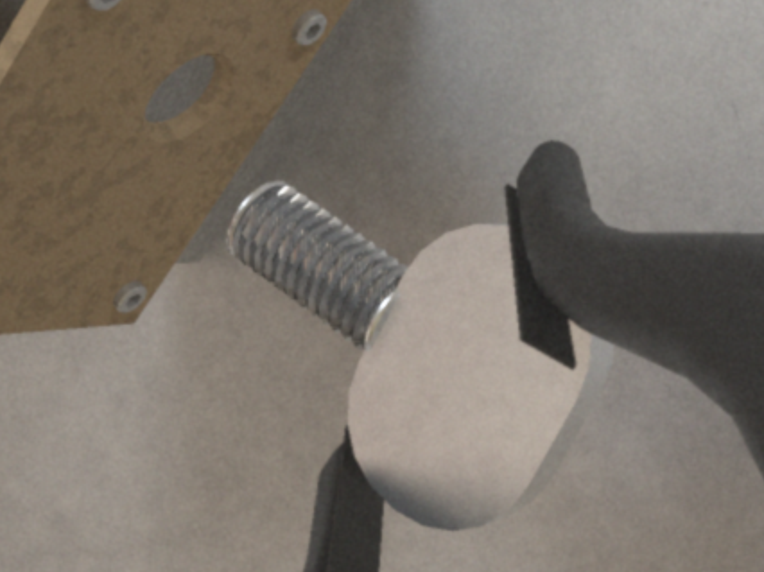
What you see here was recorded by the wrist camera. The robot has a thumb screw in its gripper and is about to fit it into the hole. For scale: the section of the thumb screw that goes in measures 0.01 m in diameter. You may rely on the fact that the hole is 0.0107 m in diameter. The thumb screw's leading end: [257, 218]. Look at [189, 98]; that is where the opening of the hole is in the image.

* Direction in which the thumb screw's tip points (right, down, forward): [-0.76, -0.53, 0.39]
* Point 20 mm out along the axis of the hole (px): [301, 213]

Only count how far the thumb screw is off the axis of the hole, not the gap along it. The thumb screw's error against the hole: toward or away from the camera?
Toward

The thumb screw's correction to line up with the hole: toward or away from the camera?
Away
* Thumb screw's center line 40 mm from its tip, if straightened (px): [510, 481]
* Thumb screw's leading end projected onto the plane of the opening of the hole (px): [156, 112]

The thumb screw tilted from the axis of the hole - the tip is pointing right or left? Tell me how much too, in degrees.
Left, 9°

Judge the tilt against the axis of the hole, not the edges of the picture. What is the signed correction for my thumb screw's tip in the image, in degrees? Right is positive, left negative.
9°
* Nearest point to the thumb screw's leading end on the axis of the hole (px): [290, 201]

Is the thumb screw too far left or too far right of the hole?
left

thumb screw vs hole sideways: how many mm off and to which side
3.7 mm, left

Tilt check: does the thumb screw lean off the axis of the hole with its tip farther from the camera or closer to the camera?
Farther

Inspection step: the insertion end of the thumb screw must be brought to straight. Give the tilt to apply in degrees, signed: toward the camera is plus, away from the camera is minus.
3°
